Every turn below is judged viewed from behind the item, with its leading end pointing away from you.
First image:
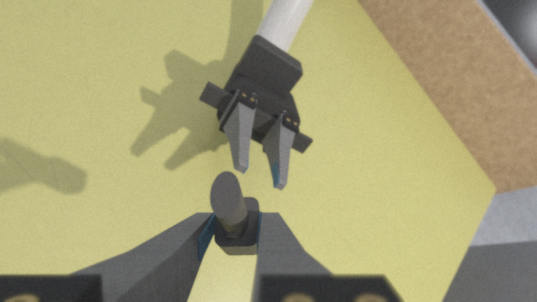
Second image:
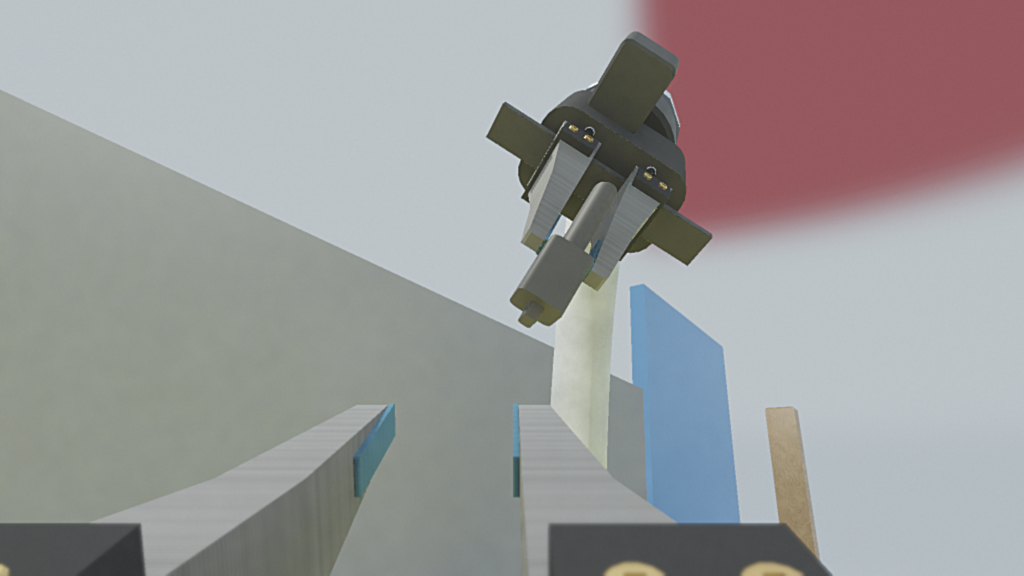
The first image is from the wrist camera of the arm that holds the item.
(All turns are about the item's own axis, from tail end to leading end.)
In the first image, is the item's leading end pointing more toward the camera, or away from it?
Away
